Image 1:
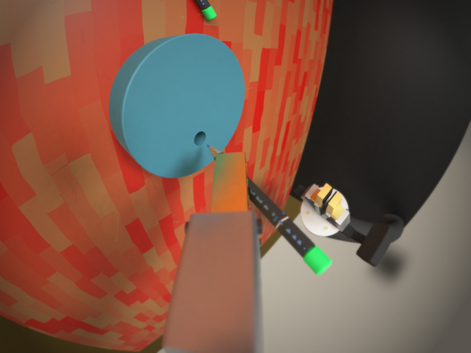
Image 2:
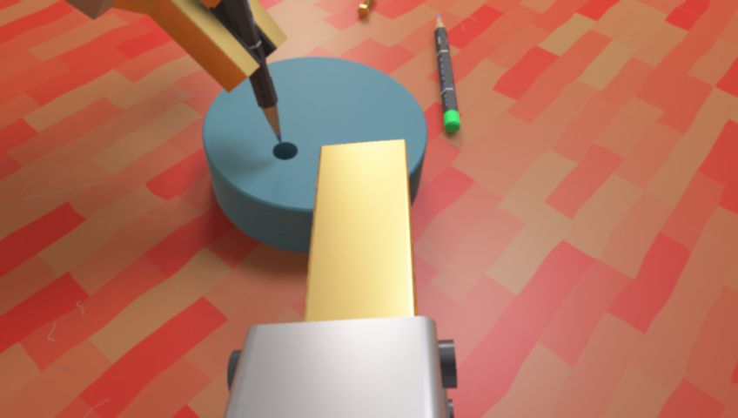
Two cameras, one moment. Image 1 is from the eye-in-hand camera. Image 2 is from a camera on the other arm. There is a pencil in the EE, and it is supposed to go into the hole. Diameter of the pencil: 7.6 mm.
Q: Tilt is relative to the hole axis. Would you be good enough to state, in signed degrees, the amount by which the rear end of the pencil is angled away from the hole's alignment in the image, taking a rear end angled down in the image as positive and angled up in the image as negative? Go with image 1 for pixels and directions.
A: +10°

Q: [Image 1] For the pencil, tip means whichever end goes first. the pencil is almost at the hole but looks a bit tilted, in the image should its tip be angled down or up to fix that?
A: its tip should be angled down.

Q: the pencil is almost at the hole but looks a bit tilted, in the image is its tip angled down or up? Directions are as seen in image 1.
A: its tip is angled up.

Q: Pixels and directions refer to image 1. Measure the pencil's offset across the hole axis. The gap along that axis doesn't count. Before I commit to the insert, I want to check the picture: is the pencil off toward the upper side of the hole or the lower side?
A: It's off toward the lower side in the picture.

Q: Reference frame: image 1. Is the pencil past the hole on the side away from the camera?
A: Yes

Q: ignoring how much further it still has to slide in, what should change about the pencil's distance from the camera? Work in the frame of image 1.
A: make it closer

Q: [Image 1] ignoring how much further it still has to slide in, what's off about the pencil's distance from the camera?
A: it's too far

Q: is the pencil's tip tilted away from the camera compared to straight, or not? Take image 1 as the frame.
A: yes
